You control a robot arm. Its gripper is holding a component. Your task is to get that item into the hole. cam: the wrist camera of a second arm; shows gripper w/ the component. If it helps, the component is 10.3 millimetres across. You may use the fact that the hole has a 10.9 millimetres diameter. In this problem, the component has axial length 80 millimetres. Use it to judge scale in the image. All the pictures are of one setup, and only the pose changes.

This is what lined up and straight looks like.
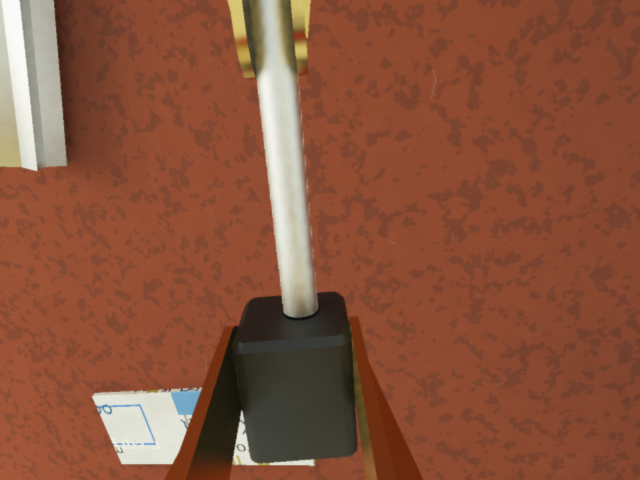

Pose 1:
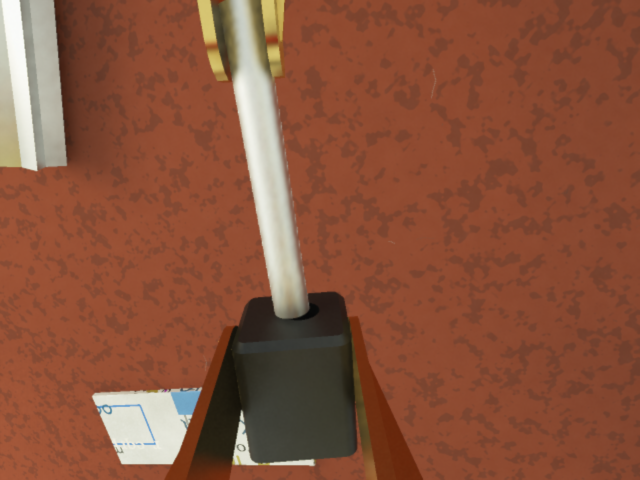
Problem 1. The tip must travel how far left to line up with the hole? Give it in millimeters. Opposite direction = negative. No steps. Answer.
-2.6
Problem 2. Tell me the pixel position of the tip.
(292, 309)
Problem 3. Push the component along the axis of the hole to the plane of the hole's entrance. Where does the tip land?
(292, 311)

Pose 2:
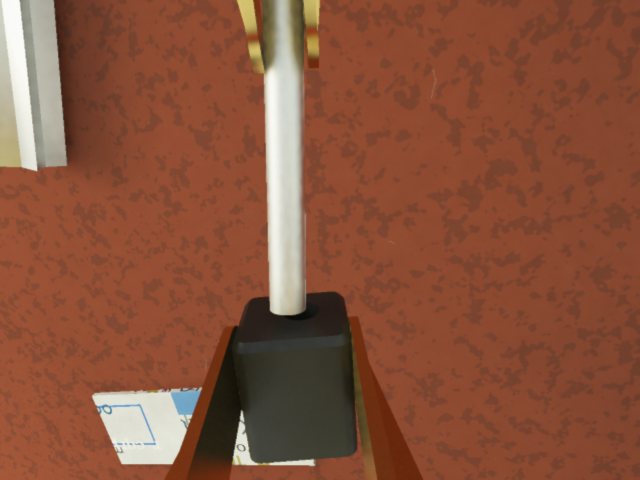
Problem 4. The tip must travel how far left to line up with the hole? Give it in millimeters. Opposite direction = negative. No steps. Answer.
-3.7
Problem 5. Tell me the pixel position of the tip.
(287, 308)
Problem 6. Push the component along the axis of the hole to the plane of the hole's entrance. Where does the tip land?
(289, 317)

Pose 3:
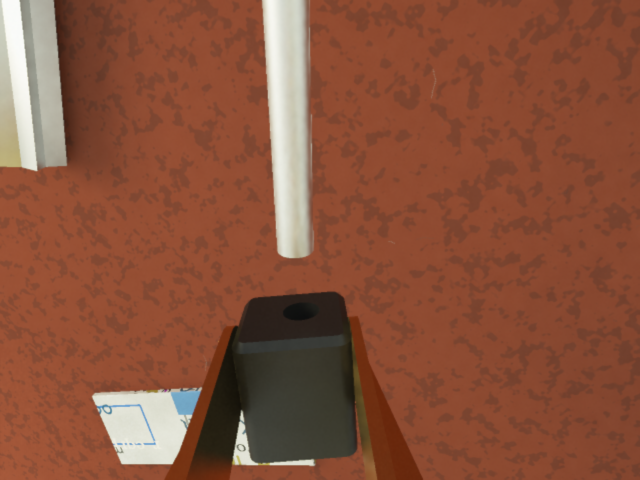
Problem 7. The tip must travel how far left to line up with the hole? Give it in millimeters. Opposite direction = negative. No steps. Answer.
0.2
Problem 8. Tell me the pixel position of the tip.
(295, 249)
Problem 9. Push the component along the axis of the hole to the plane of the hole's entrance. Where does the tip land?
(301, 308)

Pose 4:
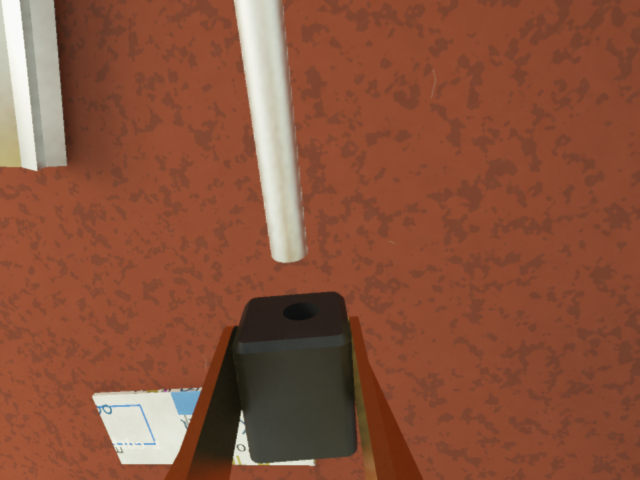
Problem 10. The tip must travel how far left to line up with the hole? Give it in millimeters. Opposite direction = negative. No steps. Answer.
-1.6
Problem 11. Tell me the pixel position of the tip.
(289, 253)
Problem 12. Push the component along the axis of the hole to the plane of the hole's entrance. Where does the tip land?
(295, 310)

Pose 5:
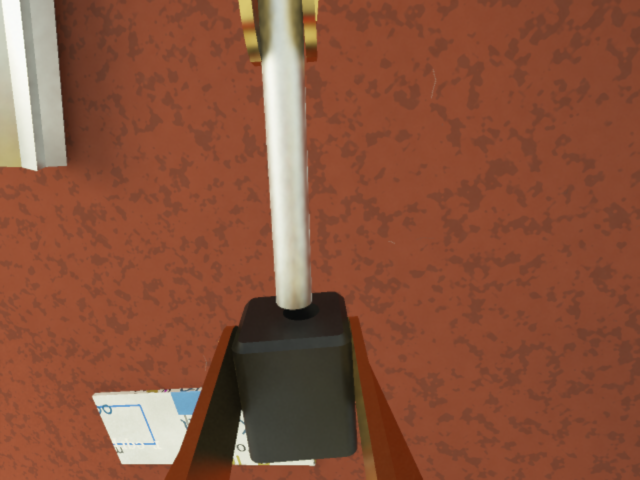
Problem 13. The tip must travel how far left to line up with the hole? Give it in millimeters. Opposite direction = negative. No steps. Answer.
-1.7
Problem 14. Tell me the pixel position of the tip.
(294, 300)
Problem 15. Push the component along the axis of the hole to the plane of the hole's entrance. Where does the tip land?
(295, 312)

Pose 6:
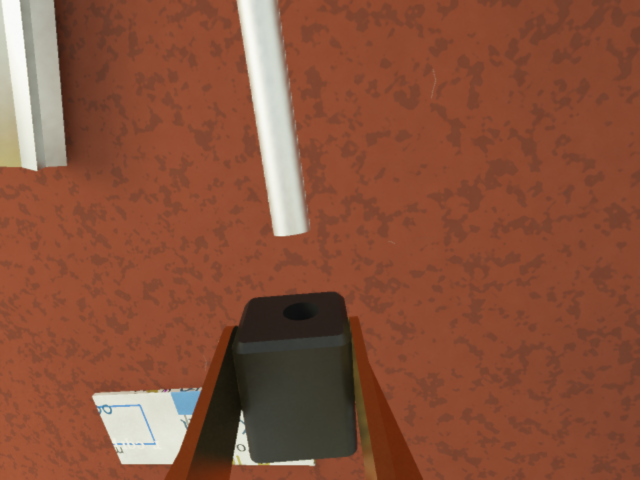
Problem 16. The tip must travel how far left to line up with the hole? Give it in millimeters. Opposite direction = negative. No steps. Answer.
-0.2
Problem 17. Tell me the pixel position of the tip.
(292, 232)
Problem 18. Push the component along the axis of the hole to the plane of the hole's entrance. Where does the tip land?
(300, 311)

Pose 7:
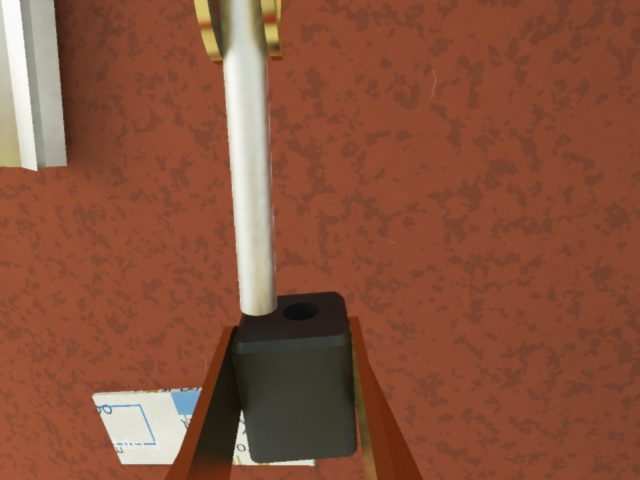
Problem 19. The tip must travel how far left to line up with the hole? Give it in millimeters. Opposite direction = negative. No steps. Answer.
-11.8
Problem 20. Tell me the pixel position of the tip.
(259, 306)
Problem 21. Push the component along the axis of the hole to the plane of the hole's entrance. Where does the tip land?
(261, 321)
